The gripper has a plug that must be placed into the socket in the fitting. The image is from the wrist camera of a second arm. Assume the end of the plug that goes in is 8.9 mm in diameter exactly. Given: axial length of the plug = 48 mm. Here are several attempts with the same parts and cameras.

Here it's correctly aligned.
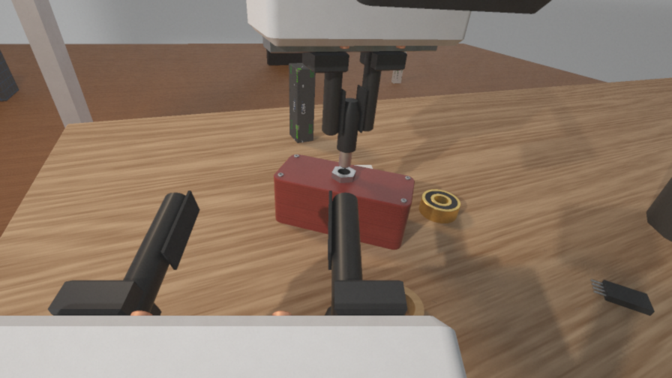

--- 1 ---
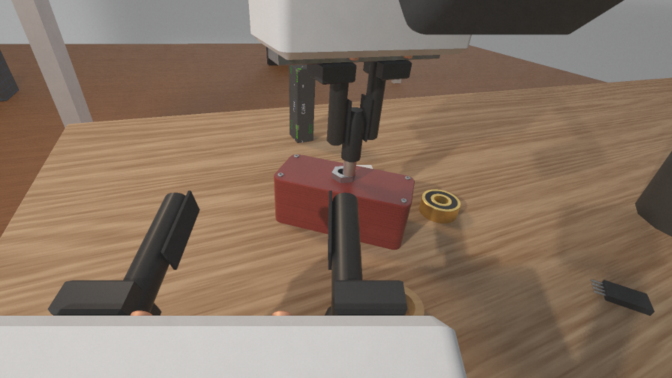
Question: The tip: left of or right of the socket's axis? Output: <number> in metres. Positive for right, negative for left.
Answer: 0.0037
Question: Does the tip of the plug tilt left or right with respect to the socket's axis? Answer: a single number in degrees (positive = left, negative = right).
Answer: 0
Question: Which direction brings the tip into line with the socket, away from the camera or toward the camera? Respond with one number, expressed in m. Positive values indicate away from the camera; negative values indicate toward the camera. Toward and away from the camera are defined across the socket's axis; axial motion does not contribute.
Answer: 0.0053

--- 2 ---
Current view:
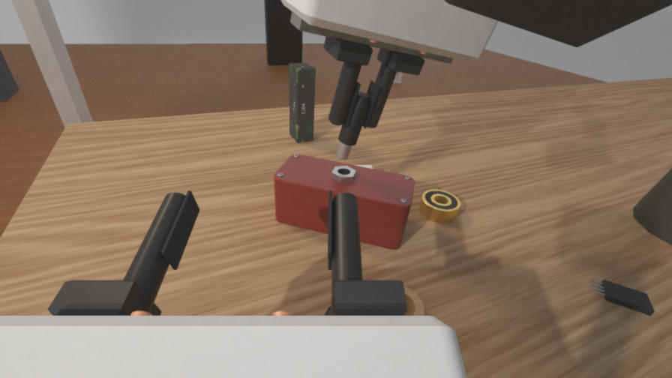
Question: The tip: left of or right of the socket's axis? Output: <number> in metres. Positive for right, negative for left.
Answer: -0.0026
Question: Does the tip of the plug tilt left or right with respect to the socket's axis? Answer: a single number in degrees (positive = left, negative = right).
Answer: 11
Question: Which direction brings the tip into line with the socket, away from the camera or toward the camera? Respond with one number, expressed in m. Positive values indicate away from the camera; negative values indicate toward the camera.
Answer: -0.0050

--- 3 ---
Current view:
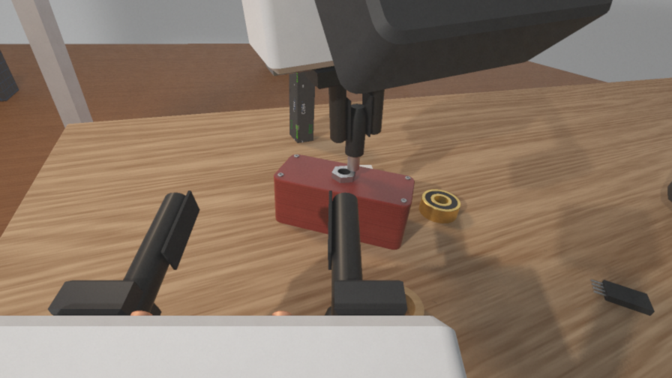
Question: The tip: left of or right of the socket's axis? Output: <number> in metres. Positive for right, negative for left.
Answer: 0.0064
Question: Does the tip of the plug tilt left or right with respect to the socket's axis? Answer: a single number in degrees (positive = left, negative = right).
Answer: -2
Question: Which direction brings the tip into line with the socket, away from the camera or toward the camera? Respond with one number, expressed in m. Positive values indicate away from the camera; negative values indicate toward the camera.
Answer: -0.0026

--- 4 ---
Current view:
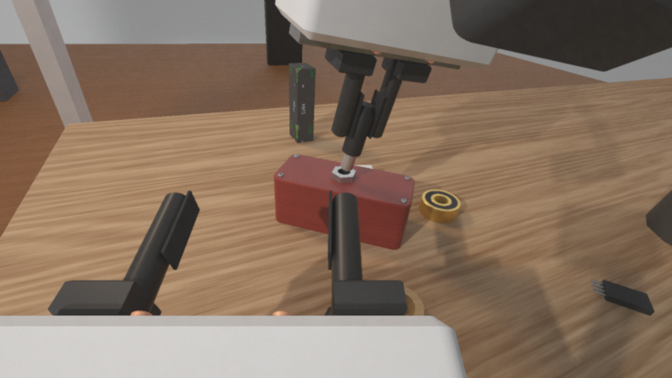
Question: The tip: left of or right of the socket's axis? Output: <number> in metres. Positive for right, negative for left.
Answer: 0.0013
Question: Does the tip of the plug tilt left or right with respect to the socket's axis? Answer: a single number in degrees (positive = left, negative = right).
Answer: 10
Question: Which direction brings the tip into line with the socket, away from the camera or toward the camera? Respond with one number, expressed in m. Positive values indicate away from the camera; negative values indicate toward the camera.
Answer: 0.0059

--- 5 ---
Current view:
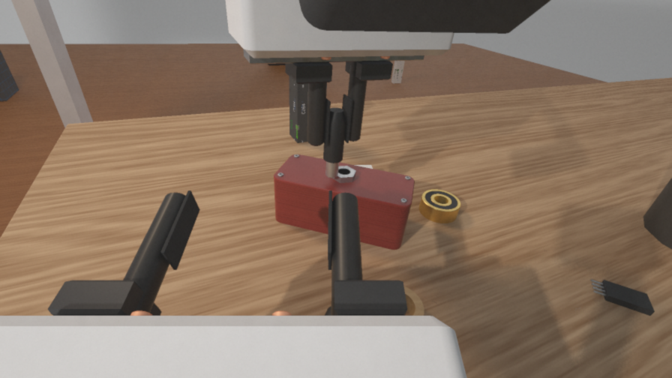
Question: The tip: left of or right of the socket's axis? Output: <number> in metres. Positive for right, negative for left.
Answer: -0.0086
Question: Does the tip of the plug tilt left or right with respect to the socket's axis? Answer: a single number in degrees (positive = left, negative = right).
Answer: 0
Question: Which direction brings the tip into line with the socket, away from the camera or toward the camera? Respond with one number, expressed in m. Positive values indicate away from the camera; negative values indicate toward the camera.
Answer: 0.0080

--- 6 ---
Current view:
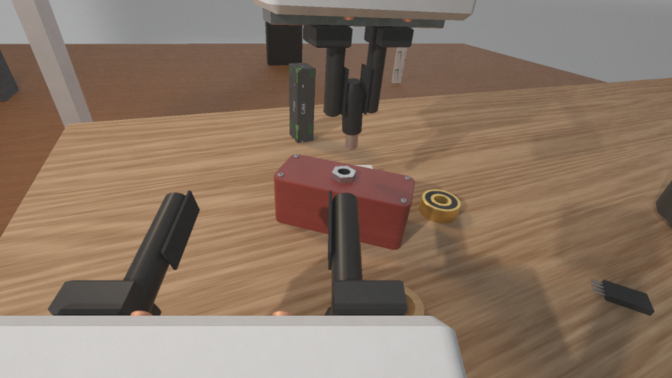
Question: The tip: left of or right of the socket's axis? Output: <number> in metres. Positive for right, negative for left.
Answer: 0.0035
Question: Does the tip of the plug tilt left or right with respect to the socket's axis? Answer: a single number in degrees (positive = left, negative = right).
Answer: -4
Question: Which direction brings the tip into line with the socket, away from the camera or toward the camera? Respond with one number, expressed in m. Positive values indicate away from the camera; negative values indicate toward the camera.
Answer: -0.0038

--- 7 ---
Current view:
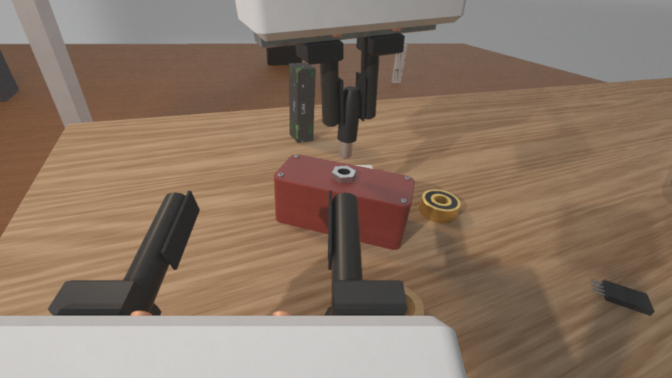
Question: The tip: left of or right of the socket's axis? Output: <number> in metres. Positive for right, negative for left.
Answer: -0.0002
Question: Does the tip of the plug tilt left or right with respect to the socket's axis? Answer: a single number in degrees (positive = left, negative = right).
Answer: 0
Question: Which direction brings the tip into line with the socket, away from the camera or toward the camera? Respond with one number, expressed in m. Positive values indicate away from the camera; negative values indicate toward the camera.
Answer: 0.0001
